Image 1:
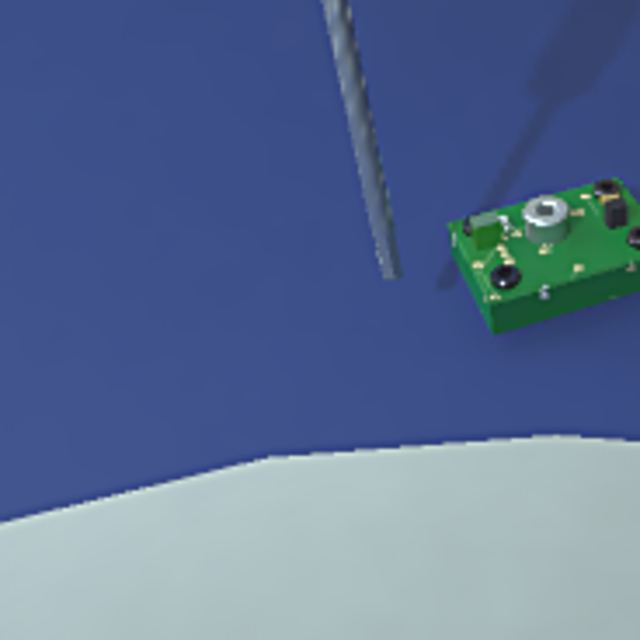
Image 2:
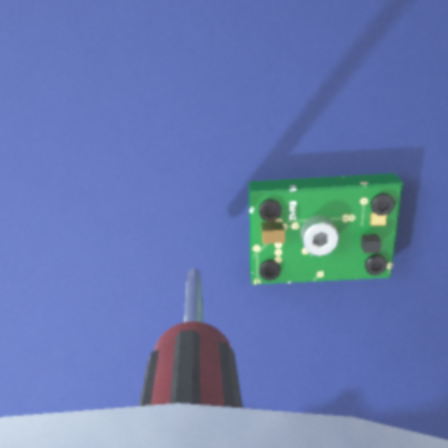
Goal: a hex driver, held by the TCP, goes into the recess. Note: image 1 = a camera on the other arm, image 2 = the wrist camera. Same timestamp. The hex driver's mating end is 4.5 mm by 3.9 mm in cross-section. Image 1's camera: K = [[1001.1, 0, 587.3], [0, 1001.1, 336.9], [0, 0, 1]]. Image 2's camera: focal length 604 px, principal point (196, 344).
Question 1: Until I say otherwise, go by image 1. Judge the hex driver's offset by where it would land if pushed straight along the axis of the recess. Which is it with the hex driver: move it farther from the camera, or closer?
Move it farther from the camera, 17 mm.
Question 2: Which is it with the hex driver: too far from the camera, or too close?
Too close to the camera, 17 mm.
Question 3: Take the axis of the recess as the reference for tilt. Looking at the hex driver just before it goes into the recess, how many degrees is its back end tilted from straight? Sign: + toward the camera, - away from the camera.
-12°
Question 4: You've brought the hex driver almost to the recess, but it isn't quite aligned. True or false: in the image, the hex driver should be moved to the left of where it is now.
False
